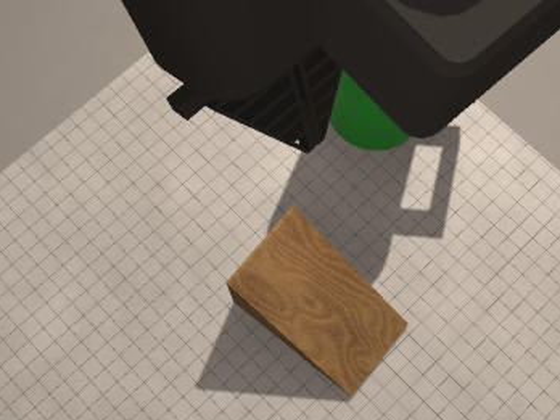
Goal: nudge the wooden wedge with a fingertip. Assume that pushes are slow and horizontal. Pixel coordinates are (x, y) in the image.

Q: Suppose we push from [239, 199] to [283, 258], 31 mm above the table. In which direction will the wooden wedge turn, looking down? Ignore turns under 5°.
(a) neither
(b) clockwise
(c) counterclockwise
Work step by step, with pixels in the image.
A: In the image, it goes mostly down.
The center of mass is at [303, 293]. Projected to the push's height, it's at [304, 287].
The push's line passes through the center of mass.
Pushing down, through the center of mass, slides it with almost no turn.
Answer: a
